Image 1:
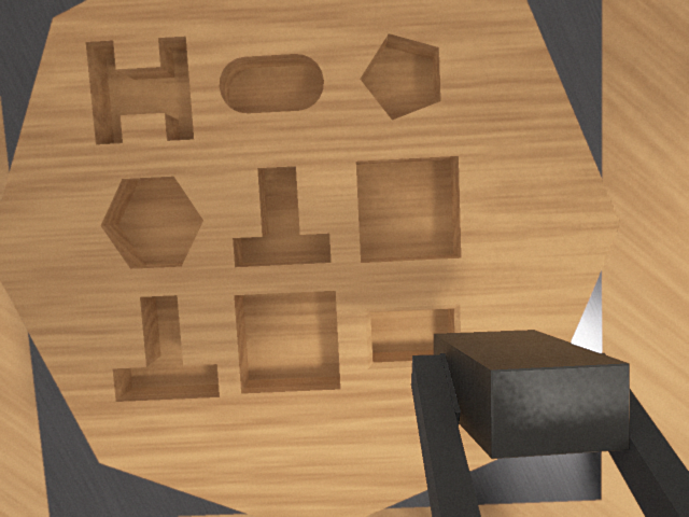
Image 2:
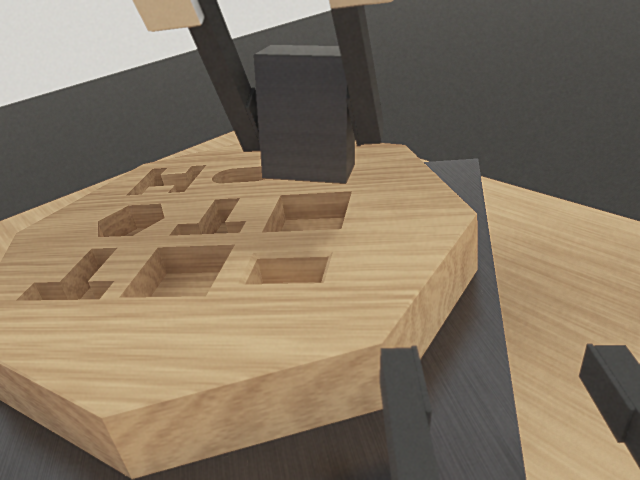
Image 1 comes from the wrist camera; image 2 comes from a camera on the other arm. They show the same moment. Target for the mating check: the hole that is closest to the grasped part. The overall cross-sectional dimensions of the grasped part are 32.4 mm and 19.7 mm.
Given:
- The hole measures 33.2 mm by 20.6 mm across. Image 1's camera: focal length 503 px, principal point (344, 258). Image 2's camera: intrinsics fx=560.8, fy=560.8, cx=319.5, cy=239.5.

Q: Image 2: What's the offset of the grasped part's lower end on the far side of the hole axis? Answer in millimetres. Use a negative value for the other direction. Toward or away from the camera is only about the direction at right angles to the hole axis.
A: -2.9
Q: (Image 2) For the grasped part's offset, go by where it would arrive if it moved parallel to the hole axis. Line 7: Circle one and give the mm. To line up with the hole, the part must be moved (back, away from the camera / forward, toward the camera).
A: Back, away from the camera, 2.9 mm
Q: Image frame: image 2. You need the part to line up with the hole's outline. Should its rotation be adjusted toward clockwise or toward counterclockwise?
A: It should be adjusted toward counterclockwise.
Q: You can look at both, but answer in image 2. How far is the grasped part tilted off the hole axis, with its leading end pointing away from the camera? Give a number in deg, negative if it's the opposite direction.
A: -2
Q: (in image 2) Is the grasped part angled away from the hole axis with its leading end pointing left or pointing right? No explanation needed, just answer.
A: left
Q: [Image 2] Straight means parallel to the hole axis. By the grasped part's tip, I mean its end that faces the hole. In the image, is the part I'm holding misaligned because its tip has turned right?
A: No
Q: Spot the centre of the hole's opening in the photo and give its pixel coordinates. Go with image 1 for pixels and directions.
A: (413, 337)
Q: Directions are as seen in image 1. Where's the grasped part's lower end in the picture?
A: (484, 362)
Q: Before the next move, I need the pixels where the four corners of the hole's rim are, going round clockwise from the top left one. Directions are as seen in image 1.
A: (370, 313), (455, 309), (456, 360), (373, 364)
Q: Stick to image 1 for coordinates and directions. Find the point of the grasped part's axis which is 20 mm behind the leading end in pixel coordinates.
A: (512, 380)
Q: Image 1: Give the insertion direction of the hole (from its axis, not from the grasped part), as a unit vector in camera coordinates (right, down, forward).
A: [0.01, -0.10, 0.99]
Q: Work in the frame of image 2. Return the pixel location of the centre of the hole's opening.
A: (286, 267)
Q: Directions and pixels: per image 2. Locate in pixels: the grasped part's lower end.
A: (309, 172)
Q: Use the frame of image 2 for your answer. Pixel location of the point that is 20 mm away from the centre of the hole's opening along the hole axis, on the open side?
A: (277, 226)
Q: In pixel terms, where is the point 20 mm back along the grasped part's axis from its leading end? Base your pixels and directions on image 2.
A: (308, 121)
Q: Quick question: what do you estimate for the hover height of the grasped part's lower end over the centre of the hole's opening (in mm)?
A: 42.6
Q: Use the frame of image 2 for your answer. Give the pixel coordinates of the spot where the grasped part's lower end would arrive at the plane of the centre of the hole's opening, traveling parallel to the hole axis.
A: (325, 263)
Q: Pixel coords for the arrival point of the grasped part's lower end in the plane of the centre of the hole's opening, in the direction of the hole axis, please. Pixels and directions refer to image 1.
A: (456, 329)
